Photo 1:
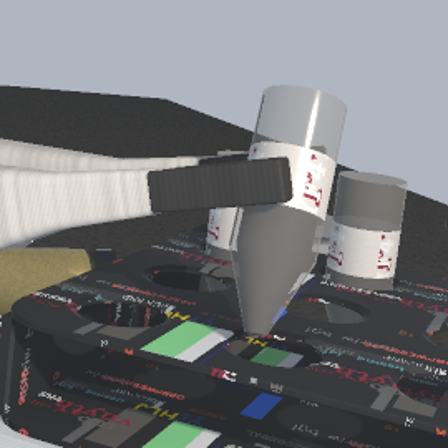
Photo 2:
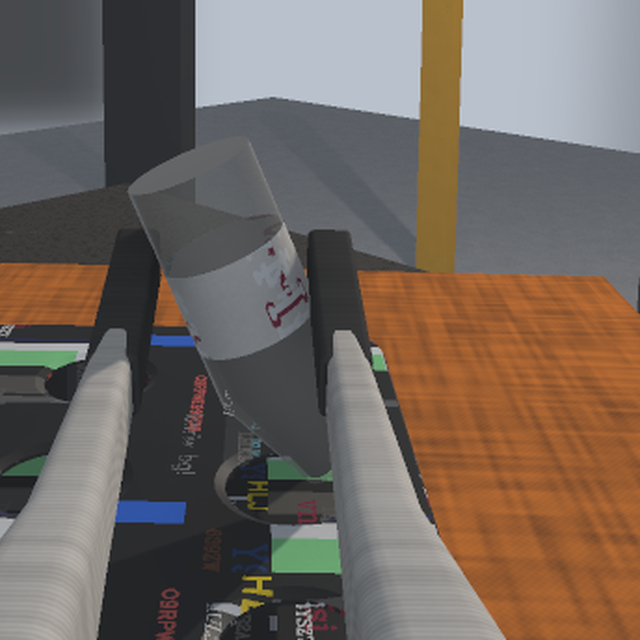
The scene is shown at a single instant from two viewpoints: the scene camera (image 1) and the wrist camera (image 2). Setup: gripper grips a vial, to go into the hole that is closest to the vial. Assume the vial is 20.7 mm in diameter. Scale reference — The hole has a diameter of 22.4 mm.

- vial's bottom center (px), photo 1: (255, 333)
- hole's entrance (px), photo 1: (275, 347)
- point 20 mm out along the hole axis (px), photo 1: (286, 263)
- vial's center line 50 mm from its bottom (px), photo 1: (299, 127)
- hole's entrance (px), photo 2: (290, 481)
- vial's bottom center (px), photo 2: (321, 473)
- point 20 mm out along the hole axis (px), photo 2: (291, 369)
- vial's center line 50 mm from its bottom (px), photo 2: (205, 203)
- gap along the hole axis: 4 mm
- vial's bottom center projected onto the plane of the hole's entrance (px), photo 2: (321, 494)
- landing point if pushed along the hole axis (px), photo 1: (253, 349)
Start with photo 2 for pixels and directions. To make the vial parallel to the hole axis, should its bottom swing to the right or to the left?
left
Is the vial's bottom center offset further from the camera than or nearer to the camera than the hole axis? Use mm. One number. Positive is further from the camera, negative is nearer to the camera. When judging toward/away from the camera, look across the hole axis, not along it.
-3
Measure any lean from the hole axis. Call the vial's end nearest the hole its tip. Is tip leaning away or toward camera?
away
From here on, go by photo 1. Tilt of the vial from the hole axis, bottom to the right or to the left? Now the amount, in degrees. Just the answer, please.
left, 5 deg
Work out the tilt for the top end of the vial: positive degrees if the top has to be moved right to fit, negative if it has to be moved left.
-5°
